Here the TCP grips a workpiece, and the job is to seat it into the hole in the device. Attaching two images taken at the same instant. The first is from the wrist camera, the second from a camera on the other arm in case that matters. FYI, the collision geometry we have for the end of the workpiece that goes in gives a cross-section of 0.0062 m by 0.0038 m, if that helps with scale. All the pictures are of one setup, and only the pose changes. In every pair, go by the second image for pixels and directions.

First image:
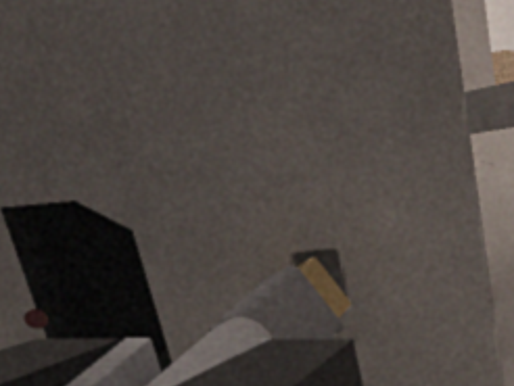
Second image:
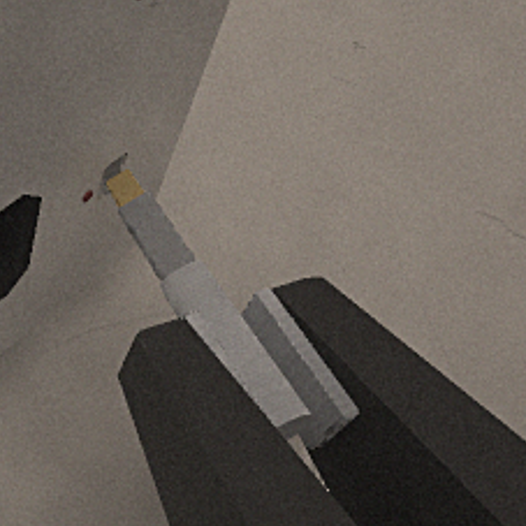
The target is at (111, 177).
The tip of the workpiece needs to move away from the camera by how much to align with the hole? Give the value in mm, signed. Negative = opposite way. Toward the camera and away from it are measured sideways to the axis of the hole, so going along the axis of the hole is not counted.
+0.2

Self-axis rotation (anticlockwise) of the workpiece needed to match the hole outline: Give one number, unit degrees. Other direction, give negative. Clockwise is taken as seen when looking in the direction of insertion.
-28.0

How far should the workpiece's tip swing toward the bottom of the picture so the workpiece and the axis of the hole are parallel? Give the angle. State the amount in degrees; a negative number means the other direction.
+17.0

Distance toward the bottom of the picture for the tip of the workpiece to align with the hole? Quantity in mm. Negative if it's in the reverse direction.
0.0

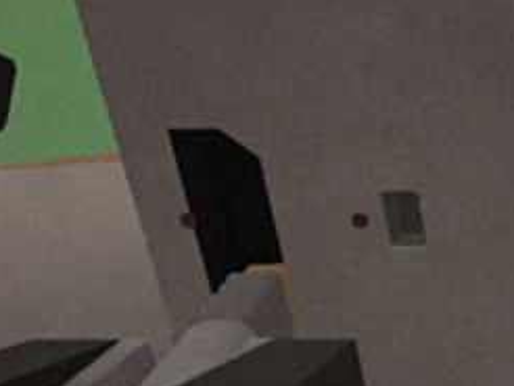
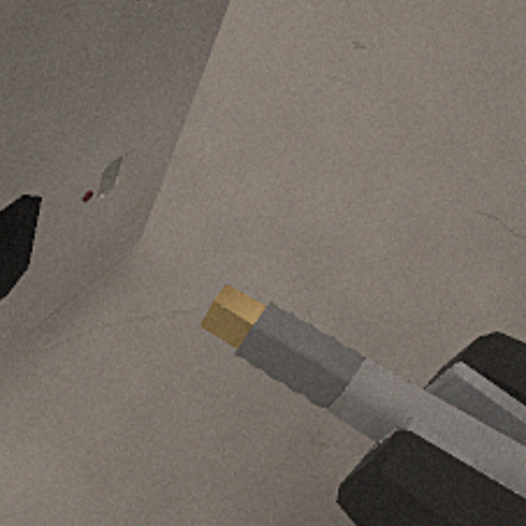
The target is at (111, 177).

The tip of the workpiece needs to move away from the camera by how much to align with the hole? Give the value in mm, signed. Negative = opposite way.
+4.0

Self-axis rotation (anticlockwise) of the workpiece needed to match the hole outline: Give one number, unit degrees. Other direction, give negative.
0.0

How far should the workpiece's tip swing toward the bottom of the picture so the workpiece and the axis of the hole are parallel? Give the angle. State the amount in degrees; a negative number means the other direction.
-6.3

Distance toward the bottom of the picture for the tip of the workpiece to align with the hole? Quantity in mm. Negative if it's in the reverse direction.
-5.7

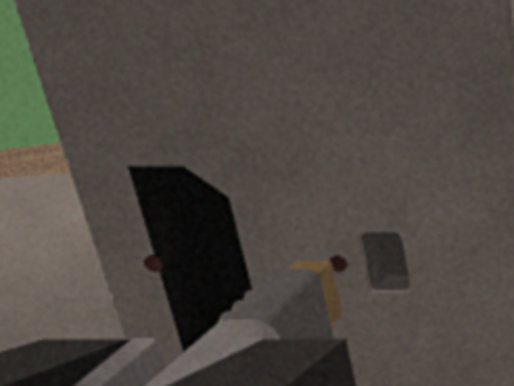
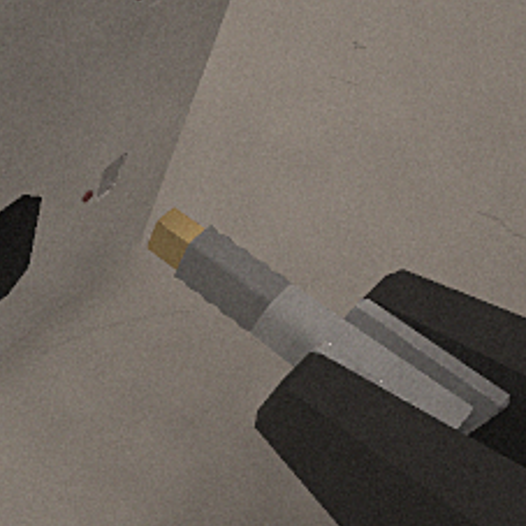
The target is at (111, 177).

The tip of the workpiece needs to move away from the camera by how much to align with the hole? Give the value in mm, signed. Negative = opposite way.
+3.2

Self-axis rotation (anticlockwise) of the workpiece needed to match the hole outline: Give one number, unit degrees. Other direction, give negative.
0.0

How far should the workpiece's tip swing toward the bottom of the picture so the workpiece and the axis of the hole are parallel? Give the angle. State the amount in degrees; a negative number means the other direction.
0.0

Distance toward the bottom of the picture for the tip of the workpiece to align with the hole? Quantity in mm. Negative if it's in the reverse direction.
-1.6

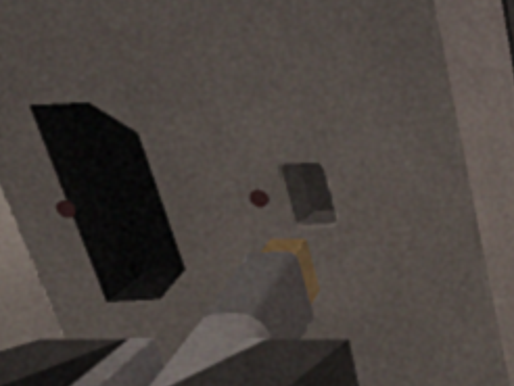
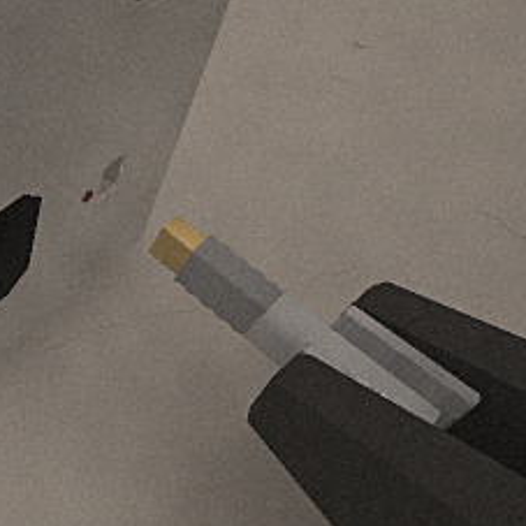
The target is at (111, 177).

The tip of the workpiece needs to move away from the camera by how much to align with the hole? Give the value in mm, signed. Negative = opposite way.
-4.0

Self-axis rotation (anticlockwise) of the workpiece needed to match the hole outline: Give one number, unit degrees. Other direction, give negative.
+2.9

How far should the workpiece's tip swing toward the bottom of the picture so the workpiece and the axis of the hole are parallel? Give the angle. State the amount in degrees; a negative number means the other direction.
+2.5

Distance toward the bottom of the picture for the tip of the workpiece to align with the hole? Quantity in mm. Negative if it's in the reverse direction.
-2.2

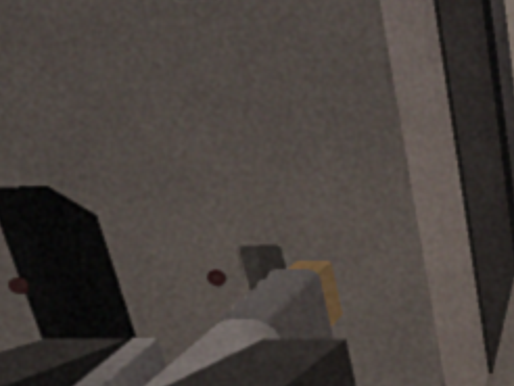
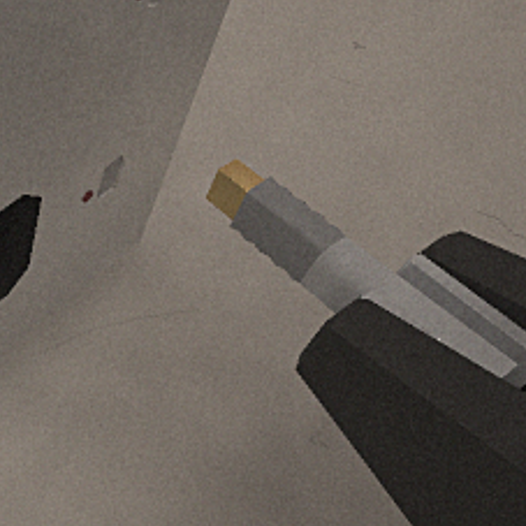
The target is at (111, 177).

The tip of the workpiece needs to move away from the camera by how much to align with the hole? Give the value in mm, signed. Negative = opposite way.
-4.4

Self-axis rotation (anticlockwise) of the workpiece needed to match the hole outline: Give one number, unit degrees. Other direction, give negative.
0.0

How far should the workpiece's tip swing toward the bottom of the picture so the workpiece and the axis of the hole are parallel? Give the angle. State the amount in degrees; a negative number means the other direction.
+4.7

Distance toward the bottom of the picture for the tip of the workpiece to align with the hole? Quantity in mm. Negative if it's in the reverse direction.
+8.7
